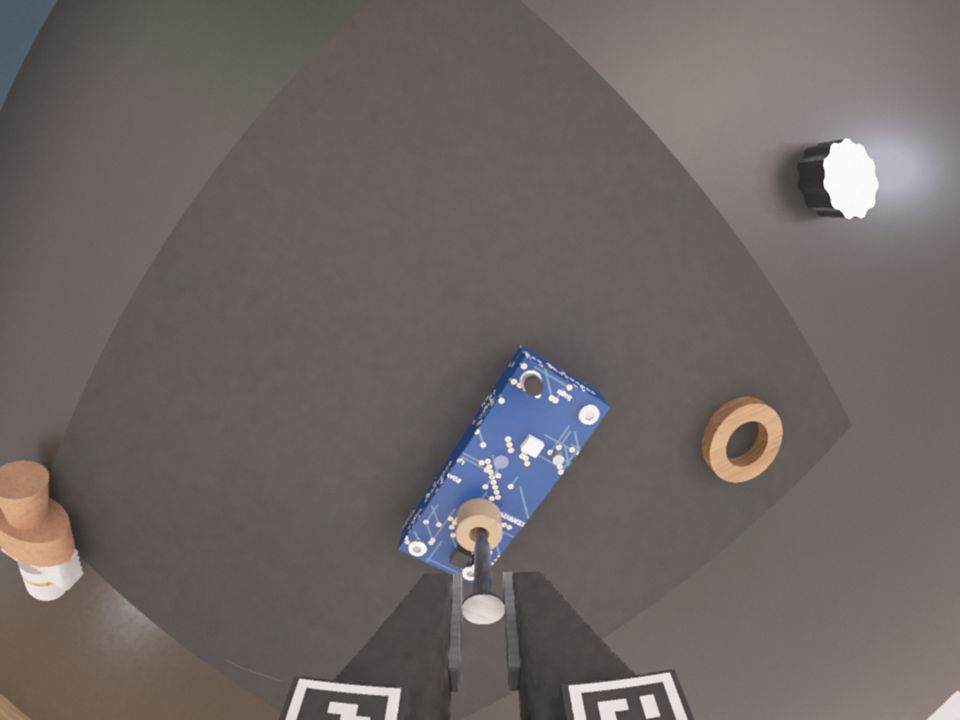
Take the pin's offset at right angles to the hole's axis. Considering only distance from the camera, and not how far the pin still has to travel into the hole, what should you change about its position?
Move it farther from the camera
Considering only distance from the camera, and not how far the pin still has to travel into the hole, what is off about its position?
It is too close to the camera
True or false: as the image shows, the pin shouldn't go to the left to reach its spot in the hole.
False
